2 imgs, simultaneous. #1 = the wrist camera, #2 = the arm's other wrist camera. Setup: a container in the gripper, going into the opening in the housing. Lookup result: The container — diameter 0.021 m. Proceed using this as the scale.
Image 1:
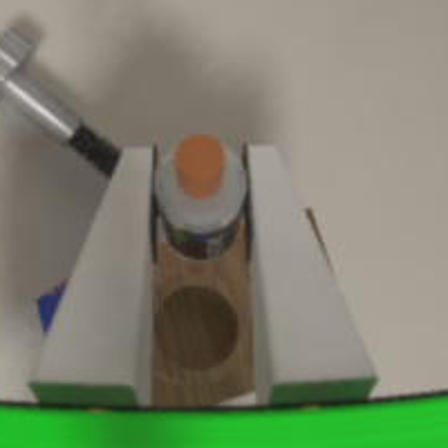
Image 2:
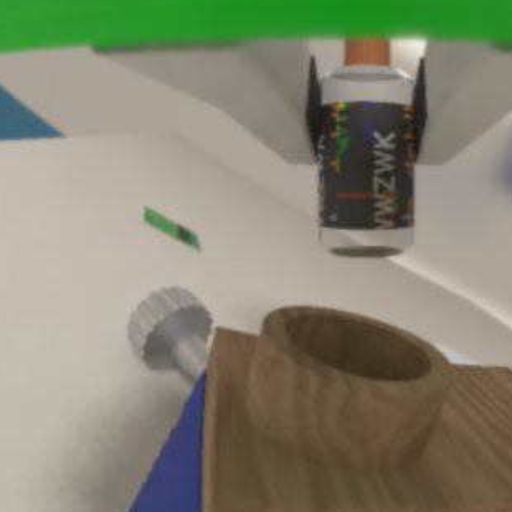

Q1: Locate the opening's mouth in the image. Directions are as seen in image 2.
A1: (359, 344)
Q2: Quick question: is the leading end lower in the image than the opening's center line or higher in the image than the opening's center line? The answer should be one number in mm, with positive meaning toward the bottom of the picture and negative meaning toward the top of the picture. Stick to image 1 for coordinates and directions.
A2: -27
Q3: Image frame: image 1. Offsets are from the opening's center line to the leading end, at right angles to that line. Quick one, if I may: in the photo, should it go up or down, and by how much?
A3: Down, 27 mm
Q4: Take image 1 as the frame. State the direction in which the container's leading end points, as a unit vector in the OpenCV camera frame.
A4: [0.00, 0.43, 0.90]
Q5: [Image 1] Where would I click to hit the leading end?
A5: (201, 228)
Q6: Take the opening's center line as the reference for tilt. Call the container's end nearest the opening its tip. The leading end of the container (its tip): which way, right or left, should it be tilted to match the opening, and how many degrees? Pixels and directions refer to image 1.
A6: Left, 16°
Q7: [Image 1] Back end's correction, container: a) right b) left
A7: a
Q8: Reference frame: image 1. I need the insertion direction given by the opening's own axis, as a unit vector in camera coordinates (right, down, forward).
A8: [-0.28, 0.40, 0.87]
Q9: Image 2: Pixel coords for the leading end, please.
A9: (366, 251)
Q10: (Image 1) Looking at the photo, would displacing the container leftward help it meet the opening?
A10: No
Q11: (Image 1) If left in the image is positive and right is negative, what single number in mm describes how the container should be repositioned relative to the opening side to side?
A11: -2 mm
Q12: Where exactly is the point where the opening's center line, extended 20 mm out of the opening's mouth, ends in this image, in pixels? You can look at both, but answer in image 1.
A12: (218, 319)
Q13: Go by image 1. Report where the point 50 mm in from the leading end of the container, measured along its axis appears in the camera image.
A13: (200, 158)
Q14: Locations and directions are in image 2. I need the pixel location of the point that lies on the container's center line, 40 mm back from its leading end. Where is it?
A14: (367, 70)
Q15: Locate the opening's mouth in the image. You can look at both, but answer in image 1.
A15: (197, 327)
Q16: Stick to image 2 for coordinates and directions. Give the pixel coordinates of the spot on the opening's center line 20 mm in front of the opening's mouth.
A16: (393, 233)
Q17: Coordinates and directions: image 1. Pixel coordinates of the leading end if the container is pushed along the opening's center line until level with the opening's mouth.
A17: (190, 238)
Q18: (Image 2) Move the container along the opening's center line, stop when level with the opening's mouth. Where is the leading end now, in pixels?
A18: (352, 298)
